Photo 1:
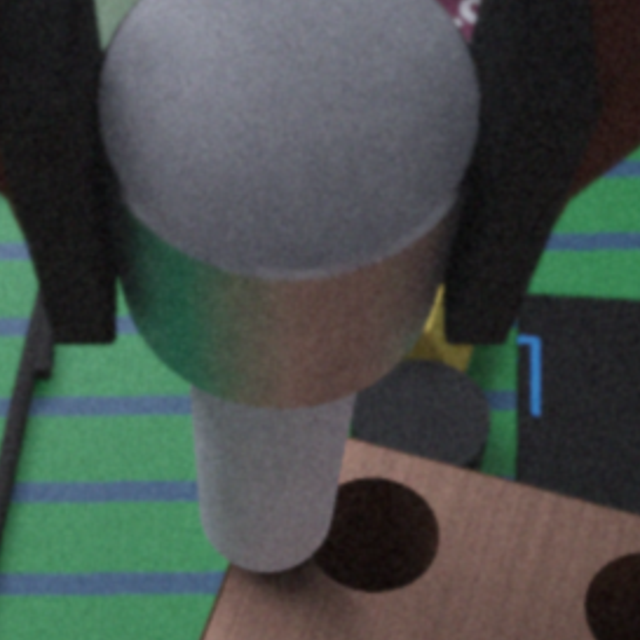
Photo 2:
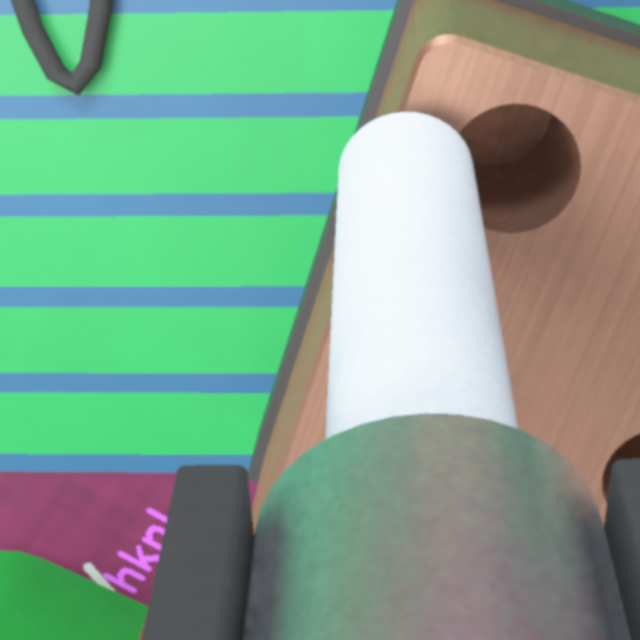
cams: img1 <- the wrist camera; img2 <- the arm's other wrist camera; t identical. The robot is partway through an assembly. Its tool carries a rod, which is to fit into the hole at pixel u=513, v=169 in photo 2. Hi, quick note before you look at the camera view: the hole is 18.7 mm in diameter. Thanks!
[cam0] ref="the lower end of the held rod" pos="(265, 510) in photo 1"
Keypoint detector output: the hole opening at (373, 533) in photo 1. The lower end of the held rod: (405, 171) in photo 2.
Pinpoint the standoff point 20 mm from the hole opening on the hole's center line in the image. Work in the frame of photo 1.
(381, 457)
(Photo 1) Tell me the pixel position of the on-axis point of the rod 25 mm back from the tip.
(269, 443)
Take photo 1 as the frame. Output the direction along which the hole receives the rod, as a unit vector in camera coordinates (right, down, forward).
[0.03, 0.46, 0.89]
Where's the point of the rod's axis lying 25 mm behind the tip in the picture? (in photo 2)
(411, 268)
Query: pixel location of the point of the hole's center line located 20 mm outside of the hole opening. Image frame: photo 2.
(527, 214)
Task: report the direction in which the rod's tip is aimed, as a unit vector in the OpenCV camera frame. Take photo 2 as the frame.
[0.01, -0.56, 0.83]
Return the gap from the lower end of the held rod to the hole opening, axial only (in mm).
4.7 mm
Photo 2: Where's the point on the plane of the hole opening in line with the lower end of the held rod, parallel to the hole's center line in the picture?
(405, 162)
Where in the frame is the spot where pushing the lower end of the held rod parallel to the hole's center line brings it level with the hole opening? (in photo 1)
(266, 527)
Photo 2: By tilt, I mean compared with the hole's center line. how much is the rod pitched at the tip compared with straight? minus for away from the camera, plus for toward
+11.3°
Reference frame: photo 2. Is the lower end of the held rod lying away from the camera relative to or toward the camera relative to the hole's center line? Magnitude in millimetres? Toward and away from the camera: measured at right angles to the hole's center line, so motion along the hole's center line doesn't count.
toward, 3.5 mm
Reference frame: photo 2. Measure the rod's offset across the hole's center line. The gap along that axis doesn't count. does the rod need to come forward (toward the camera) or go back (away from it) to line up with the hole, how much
back, 3.5 mm
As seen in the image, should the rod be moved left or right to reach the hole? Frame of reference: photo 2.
Right
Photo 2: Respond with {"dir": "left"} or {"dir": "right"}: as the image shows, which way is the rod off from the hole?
{"dir": "left"}
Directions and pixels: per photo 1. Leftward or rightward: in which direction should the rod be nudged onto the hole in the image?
Rightward
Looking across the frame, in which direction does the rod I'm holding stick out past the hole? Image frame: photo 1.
To the left.
